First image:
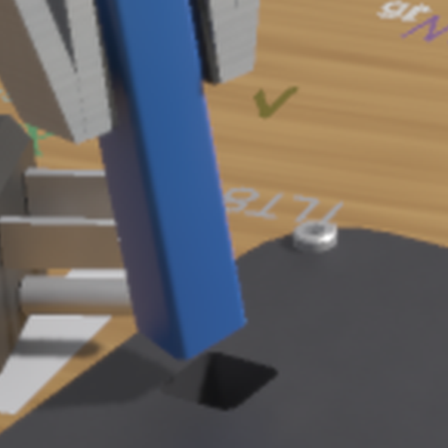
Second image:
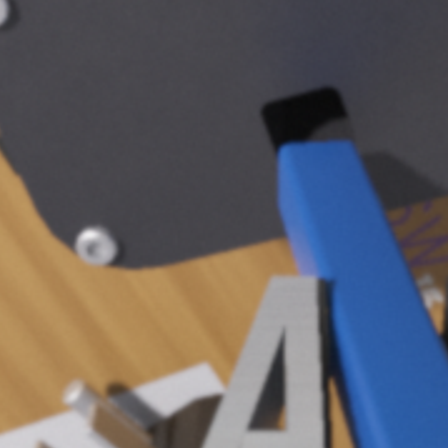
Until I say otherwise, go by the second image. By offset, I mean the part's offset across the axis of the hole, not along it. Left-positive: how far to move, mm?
1.0 mm
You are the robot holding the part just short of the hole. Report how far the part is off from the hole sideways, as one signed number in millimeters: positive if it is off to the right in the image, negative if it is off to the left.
+1.0 mm
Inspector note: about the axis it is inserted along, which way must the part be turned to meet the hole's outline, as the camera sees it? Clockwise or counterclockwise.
counterclockwise
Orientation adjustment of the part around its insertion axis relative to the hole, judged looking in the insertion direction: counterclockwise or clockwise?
counterclockwise
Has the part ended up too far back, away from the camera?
Yes
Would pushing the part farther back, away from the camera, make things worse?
Yes
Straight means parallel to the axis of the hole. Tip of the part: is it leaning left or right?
Left.
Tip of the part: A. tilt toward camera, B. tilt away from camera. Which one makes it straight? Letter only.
A
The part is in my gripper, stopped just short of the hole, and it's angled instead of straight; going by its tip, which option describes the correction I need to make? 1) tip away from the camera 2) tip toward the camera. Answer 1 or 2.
2
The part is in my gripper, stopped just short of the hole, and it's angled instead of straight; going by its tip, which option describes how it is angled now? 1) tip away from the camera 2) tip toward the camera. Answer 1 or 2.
1
